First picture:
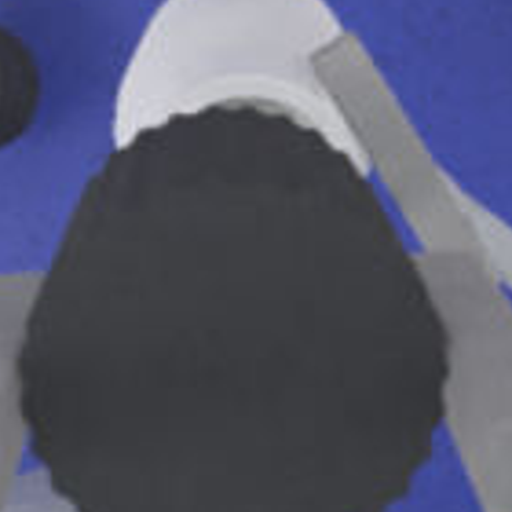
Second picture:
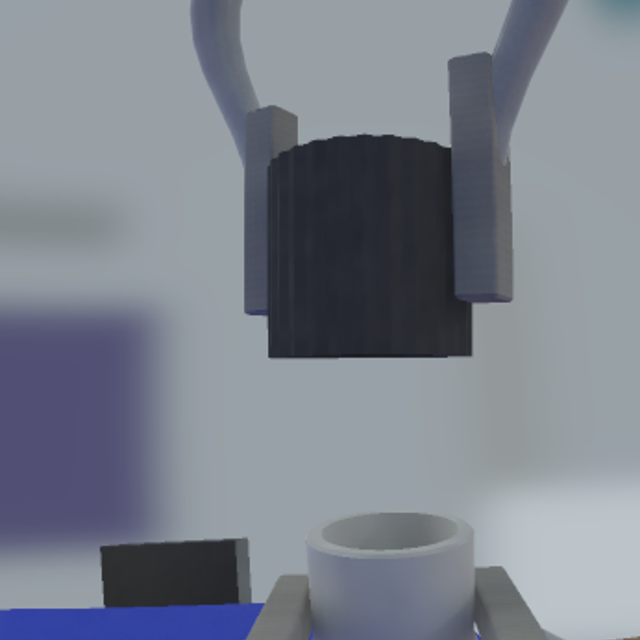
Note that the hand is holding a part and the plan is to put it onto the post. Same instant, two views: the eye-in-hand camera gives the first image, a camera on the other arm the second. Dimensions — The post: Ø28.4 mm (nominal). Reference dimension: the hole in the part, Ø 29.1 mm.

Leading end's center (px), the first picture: (227, 267)
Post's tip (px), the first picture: (247, 189)
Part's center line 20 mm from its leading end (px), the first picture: (231, 337)
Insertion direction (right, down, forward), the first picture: [0.07, -0.25, 0.96]
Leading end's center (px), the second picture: (370, 356)
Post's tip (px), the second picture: (389, 529)
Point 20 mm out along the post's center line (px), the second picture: (384, 410)
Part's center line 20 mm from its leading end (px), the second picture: (369, 236)
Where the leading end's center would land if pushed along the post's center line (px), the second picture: (378, 527)
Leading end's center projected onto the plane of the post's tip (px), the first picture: (229, 189)

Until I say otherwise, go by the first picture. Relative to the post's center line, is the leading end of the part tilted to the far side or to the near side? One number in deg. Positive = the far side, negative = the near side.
2

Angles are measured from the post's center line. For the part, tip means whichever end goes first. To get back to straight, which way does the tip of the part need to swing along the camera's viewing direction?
Toward the camera

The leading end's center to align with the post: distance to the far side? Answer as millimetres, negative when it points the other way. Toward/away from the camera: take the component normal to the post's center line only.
0.0

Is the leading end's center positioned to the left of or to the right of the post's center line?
Left

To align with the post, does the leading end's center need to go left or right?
Right

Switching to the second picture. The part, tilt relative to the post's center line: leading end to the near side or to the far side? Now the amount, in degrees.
1° to the near side

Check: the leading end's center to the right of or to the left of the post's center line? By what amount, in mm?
1.9 mm left

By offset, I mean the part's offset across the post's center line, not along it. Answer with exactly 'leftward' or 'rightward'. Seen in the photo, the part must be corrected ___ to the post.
rightward
